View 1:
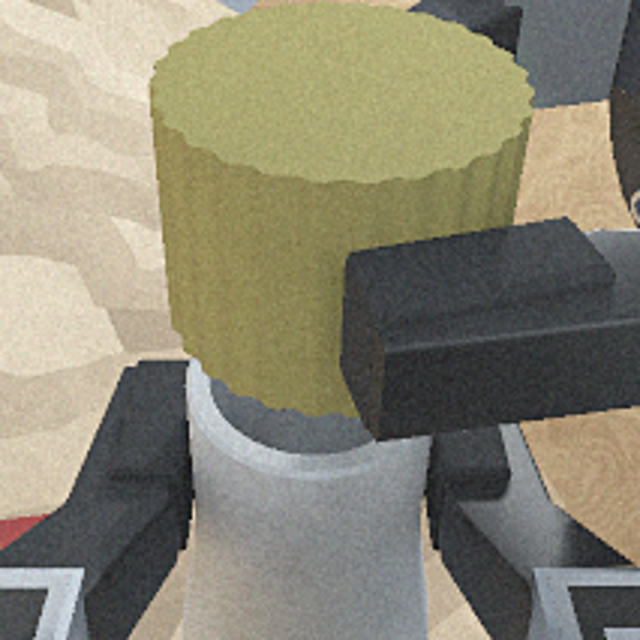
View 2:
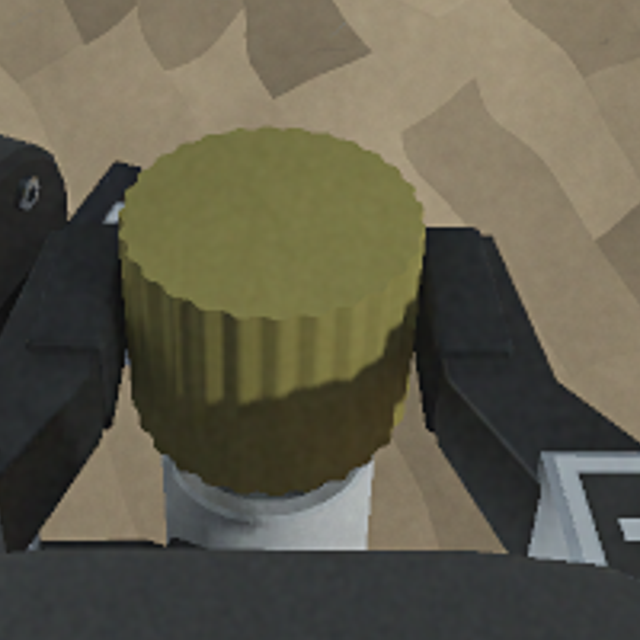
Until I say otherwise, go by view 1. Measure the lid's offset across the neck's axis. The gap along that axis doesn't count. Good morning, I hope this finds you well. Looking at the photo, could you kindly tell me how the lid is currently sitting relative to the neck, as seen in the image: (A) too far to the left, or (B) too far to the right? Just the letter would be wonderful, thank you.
B
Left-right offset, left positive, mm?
-1.8 mm
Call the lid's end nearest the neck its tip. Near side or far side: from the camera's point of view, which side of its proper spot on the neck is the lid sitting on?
Far side
